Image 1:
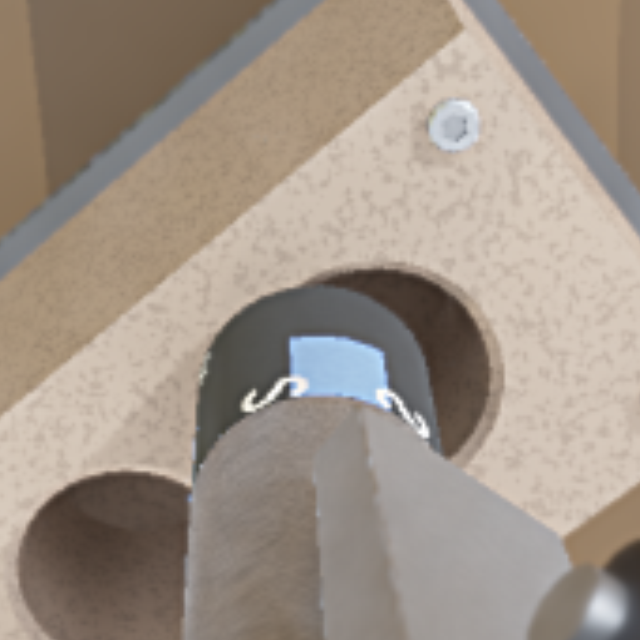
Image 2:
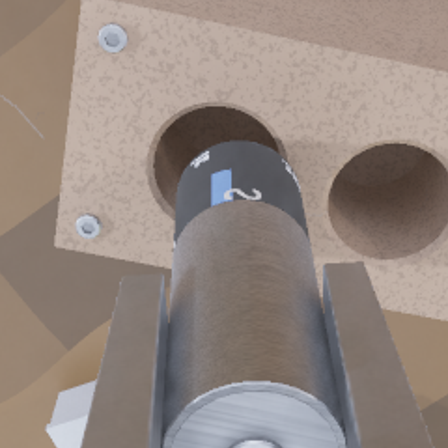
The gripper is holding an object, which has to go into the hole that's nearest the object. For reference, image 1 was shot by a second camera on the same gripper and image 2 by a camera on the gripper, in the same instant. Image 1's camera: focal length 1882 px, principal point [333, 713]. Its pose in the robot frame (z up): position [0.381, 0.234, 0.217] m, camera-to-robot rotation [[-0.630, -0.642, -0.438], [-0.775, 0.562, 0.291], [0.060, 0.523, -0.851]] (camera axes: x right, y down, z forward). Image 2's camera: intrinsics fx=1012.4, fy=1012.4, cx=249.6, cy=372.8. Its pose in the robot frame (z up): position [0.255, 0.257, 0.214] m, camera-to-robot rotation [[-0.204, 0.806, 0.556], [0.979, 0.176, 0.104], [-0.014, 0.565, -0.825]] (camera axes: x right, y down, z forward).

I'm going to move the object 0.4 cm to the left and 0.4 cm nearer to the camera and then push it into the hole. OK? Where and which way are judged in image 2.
Not yet. Swing the object's tail end 3 degrees to the left, pivoting on its tip. Then make that move, and guide it straight in.
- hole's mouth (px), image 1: [374, 386]
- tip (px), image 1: [313, 393]
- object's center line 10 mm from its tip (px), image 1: [316, 441]
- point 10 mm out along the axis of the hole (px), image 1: [383, 429]
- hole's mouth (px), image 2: [217, 171]
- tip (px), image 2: [238, 199]
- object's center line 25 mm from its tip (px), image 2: [243, 269]
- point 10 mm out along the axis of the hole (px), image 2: [214, 196]
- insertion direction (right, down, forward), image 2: [0.01, -0.57, 0.82]
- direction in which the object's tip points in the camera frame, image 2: [-0.03, -0.56, 0.83]
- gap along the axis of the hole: 0.1 cm
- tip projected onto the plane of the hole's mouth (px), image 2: [238, 195]
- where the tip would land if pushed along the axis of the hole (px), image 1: [312, 387]
